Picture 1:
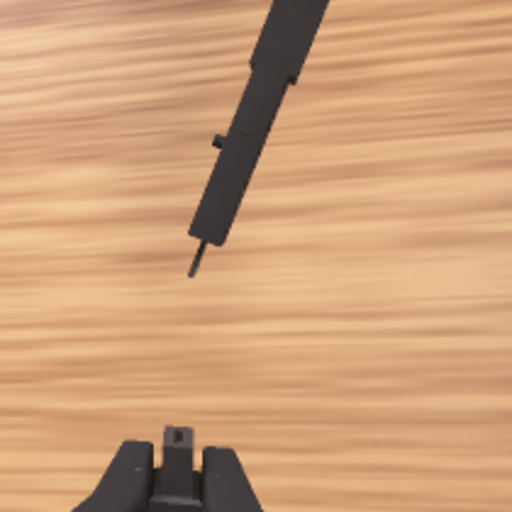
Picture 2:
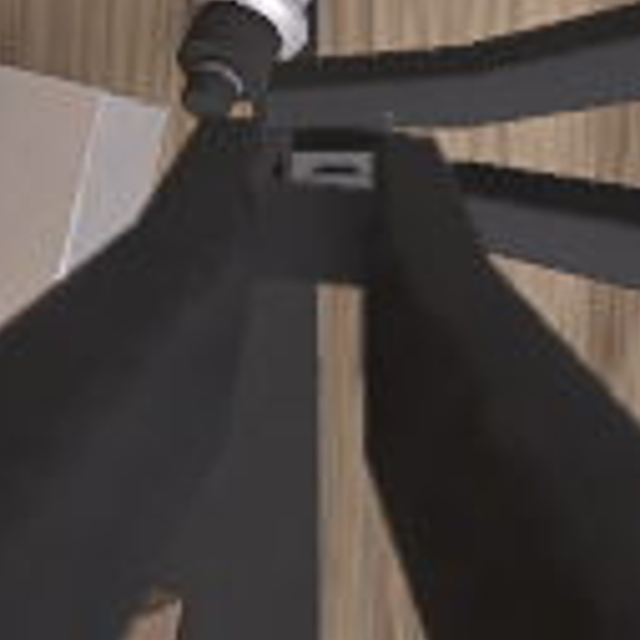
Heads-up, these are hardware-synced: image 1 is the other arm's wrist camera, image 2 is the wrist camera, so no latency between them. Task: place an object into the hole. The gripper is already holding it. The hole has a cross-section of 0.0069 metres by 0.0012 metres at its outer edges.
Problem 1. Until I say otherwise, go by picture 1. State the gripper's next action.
Swing the object's tail end 19 degrees left, pivoting on its tip. Twist it 6 degrees counterclockwise, as seen from its tail end. Shift the object 1 mm left and 2 mm to the near side. Then push it straight in.
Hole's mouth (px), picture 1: [178, 436]
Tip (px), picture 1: [191, 276]
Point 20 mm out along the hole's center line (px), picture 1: [185, 295]
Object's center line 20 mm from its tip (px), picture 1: [245, 142]
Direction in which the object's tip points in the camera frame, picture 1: [-0.35, 0.93, 0.13]
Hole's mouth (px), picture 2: [336, 170]
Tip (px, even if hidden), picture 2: [313, 231]
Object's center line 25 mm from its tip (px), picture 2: [312, 231]
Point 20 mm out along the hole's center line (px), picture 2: [334, 230]
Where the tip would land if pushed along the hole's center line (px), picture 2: [317, 163]
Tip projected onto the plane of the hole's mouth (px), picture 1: [184, 432]
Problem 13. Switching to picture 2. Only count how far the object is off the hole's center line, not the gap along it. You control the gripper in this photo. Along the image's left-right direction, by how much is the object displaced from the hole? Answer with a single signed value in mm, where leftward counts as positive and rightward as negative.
+2 mm
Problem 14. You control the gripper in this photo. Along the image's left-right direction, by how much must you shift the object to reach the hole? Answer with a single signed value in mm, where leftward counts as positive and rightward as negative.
-2 mm
